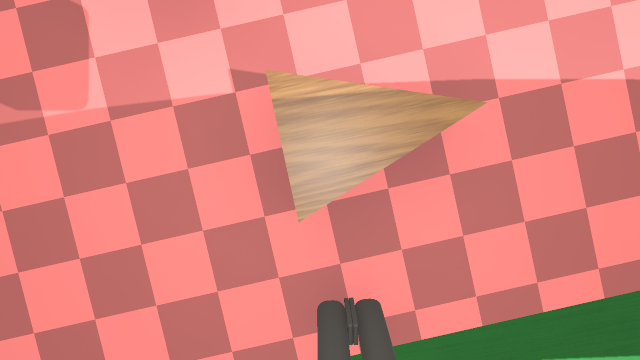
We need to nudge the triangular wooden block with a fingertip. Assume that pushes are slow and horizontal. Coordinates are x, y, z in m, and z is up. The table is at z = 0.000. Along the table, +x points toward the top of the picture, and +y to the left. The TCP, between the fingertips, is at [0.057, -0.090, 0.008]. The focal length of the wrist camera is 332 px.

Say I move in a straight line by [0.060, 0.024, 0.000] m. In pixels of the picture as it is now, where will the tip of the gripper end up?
[288, 156]

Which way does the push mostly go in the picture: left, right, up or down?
up

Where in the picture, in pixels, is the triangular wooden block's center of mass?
[346, 136]

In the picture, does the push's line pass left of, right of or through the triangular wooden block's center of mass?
Left of it

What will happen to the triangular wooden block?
It slides, and turns clockwise by about 35° (seen from above).

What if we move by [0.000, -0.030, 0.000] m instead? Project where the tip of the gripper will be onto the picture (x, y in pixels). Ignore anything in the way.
[424, 306]

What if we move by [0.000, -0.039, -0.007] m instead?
[440, 300]

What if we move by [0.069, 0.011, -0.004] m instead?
[322, 134]

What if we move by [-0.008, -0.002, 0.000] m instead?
[352, 325]
